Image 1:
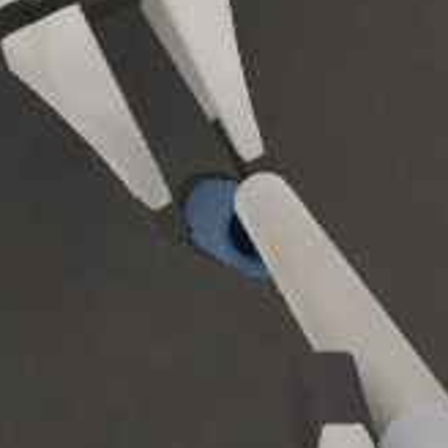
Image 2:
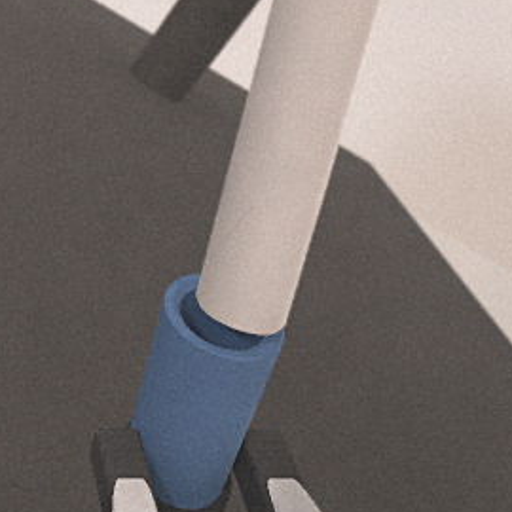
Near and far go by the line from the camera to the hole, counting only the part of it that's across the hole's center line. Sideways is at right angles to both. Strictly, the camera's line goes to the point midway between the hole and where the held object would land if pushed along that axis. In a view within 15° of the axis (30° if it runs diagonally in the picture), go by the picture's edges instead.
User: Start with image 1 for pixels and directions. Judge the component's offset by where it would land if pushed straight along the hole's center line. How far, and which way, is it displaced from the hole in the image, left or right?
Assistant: 1 mm left

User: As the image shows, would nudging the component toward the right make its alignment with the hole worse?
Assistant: No

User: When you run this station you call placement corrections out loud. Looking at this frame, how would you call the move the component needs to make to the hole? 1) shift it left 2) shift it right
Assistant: 2

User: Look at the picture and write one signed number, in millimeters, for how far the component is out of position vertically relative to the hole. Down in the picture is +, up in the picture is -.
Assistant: -6 mm

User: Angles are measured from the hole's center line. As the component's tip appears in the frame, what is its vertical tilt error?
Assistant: Tip tilted up
